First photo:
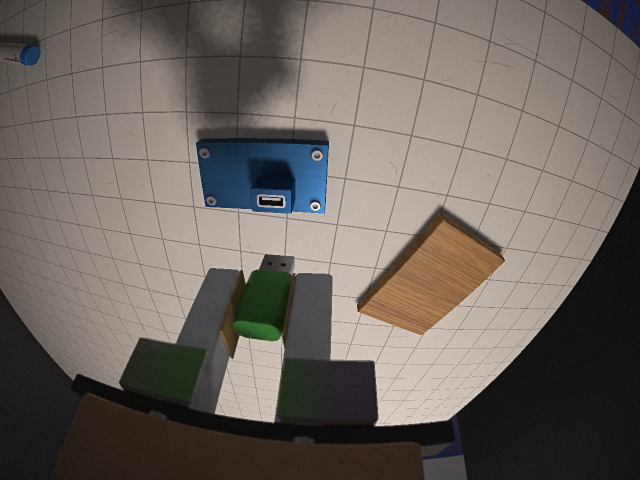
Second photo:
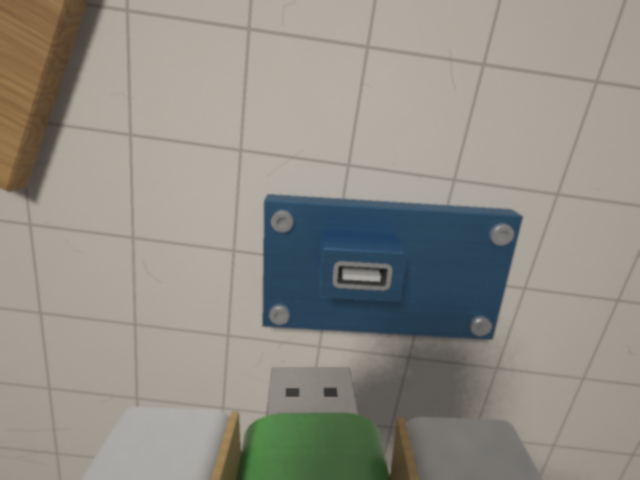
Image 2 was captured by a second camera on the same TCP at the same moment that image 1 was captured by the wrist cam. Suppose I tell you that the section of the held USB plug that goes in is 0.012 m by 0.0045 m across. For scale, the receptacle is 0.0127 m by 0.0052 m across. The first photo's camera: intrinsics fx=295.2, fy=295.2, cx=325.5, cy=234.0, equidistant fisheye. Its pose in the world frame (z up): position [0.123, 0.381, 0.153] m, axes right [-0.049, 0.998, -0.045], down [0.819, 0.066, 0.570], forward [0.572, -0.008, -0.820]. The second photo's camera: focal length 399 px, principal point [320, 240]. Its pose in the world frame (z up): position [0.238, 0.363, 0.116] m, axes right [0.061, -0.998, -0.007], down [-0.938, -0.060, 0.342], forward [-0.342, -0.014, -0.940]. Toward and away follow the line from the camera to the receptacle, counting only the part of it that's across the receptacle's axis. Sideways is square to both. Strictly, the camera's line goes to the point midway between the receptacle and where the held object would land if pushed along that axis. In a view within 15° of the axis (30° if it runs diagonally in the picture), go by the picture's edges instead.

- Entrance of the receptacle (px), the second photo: [362, 276]
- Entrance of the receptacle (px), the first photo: [271, 201]
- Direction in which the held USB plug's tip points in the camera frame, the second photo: [-0.04, -0.35, 0.94]
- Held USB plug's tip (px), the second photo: [310, 377]
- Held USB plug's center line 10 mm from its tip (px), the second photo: [311, 429]

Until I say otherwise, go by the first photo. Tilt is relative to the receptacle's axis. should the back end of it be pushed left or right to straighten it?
right

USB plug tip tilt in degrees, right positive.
3
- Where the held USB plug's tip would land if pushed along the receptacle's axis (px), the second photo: [315, 266]

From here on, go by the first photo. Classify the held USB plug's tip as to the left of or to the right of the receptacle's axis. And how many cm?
1.2 cm right

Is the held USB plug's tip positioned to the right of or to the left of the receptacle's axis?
Right

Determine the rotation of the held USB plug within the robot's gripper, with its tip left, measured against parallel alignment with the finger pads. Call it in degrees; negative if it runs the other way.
-3
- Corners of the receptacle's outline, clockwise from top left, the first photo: [258, 196], [283, 197], [283, 206], [259, 205]
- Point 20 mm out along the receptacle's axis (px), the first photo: [262, 222]
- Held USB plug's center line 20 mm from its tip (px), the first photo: [268, 295]
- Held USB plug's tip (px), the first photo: [280, 259]

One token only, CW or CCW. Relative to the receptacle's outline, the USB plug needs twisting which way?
CW
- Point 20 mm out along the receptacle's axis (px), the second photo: [371, 316]
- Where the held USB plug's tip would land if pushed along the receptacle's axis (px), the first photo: [294, 205]
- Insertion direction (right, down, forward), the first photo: [0.04, -0.57, 0.82]

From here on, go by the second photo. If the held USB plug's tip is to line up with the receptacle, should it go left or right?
Right
